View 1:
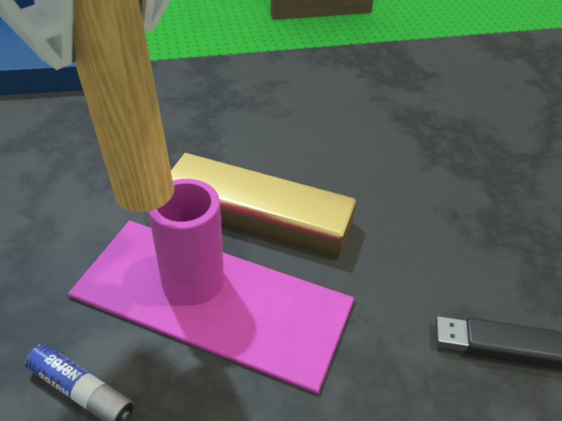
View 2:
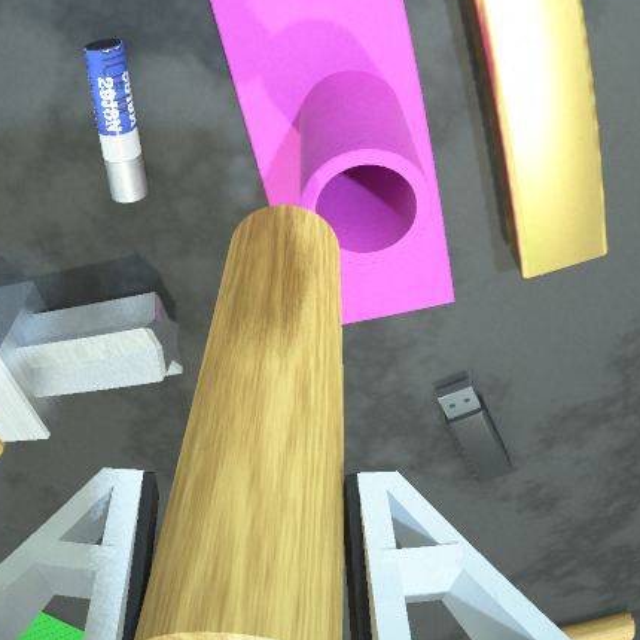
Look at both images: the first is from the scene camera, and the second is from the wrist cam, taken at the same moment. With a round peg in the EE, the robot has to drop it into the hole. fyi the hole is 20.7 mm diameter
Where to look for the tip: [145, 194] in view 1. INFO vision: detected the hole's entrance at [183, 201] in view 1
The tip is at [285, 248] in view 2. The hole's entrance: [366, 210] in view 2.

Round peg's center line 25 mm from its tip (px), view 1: [131, 136]
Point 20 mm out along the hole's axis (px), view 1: [178, 161]
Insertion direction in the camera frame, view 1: [-0.04, 0.70, 0.71]
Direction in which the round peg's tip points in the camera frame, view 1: [0.00, 0.70, 0.71]
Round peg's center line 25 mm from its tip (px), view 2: [276, 334]
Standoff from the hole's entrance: 15.5 mm
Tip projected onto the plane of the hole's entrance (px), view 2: [286, 206]
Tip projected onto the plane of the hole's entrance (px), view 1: [151, 225]
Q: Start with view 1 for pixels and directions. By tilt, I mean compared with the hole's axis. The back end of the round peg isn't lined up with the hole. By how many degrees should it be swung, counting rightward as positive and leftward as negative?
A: +2°
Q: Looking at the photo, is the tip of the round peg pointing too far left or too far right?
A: It's pointing too far right.
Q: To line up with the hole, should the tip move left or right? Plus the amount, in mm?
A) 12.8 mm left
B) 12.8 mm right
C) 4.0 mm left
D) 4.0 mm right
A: B
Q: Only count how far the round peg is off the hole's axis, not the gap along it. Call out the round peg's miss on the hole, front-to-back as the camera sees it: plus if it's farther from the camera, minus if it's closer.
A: -9.7 mm
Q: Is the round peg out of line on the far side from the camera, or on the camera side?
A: On the camera side, 9.7 mm.
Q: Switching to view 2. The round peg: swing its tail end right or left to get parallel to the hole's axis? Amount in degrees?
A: Right, 1 degree
